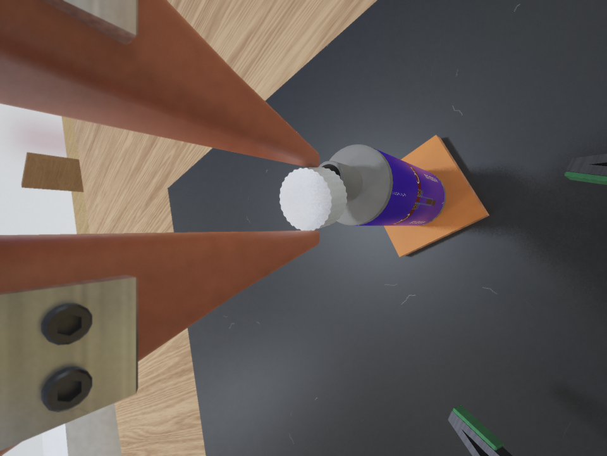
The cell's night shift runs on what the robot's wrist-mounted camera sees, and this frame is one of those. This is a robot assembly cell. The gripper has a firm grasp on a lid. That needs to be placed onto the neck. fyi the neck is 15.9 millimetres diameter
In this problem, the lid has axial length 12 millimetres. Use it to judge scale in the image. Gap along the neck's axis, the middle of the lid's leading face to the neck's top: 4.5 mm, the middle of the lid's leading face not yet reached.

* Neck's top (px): (327, 180)
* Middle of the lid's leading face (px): (320, 196)
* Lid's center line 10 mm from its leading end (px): (306, 199)
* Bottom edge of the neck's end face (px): (324, 199)
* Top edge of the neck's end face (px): (330, 160)
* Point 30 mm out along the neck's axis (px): (273, 169)
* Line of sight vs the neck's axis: 37°
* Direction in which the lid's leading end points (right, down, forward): [0.56, -0.18, 0.81]
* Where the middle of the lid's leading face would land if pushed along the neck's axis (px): (327, 197)
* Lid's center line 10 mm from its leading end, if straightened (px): (304, 194)
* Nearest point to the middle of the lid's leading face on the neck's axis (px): (320, 178)
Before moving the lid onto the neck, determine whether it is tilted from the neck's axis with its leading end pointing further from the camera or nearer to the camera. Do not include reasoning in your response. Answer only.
Further
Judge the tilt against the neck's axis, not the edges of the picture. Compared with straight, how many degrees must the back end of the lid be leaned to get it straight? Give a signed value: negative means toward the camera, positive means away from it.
+8°
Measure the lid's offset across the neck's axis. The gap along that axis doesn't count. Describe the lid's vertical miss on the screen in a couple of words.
Too far down
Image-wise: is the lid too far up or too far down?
Too far down
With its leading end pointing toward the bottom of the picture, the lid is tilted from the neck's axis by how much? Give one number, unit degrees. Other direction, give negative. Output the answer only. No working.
-9
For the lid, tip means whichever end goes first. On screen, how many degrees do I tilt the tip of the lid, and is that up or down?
9°, down
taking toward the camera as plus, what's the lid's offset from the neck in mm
+2 mm
